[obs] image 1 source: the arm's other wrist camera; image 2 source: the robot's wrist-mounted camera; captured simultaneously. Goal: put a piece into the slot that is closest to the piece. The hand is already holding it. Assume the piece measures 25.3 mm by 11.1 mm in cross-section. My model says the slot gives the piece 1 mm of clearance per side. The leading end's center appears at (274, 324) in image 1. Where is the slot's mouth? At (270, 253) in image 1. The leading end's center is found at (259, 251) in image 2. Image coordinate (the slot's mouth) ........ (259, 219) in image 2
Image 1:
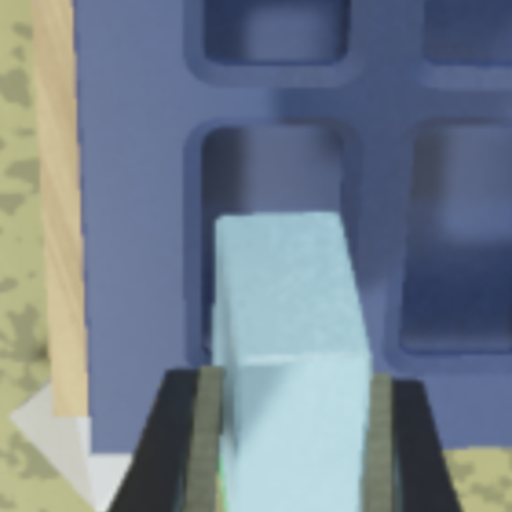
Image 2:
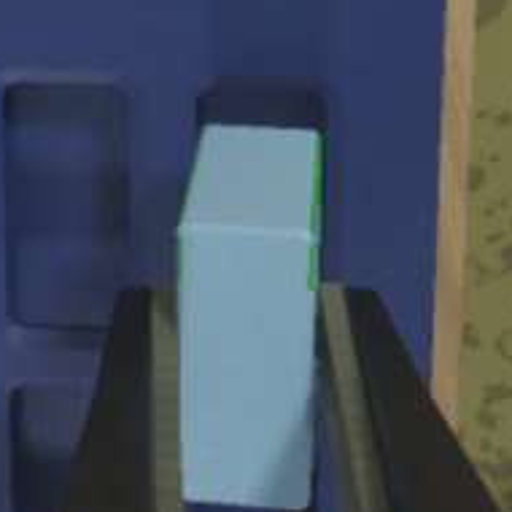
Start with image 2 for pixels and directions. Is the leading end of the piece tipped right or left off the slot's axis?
Right
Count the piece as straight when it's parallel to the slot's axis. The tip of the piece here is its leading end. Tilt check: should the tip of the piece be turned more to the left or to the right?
left
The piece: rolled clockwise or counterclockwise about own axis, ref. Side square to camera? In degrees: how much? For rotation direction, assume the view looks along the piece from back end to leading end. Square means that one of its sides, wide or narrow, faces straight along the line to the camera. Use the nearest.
Counterclockwise, 6 degrees
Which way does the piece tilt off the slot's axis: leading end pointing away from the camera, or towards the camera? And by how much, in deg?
0 degrees
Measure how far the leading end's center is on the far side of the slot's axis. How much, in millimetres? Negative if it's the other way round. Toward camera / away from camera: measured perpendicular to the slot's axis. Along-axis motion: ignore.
-1
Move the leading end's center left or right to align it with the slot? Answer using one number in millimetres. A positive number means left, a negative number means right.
0
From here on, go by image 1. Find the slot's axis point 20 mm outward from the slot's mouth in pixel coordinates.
(281, 389)
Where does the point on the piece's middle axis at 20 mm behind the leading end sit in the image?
(299, 470)
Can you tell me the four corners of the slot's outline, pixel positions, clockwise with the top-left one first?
(202, 132), (345, 132), (333, 363), (201, 365)
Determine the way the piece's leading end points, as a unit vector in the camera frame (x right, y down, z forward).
[-0.17, -0.61, 0.77]
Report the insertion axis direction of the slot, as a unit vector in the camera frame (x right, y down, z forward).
[-0.11, -0.61, 0.78]
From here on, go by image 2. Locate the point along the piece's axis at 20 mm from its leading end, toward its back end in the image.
(243, 368)
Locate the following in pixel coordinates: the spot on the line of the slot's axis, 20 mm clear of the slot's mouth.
(257, 324)
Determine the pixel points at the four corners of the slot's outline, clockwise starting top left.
(194, 89), (327, 93), (322, 345), (194, 340)
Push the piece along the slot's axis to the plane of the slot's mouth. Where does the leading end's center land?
(259, 207)
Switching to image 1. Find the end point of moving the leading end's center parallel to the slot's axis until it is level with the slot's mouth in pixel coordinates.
(270, 264)
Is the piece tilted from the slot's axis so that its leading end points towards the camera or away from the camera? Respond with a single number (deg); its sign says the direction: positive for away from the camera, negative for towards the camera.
0
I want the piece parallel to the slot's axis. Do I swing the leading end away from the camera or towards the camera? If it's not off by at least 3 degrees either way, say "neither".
neither
